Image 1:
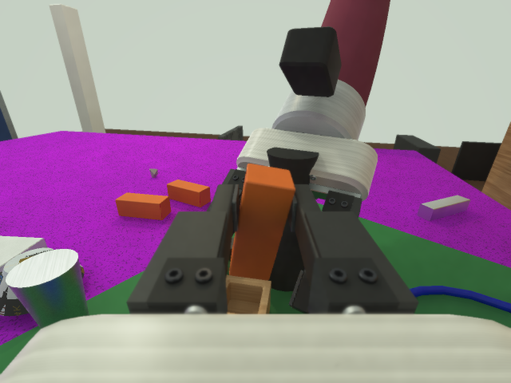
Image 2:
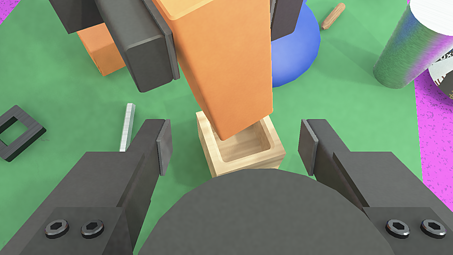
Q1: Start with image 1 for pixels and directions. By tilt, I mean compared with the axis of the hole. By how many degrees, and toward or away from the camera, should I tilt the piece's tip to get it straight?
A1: 5 degrees, toward the camera.
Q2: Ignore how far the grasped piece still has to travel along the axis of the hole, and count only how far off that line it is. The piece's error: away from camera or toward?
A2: Toward the camera.
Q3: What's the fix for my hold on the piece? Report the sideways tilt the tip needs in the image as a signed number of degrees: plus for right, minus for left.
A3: 10°
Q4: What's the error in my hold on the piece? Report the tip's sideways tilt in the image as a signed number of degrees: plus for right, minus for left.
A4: -10°
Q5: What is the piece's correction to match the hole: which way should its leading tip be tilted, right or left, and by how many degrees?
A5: Right, 10 degrees
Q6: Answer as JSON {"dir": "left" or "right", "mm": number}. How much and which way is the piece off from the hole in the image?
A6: {"dir": "right", "mm": 4.8}
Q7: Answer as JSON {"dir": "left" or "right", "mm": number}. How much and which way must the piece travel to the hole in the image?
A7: {"dir": "left", "mm": 4.8}
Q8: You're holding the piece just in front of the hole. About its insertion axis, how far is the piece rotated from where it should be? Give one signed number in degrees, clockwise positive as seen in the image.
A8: -10°
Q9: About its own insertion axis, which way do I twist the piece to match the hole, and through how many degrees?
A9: Clockwise, through 10 degrees.
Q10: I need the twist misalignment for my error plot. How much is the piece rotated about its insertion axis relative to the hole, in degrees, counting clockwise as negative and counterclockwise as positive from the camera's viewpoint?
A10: 10°
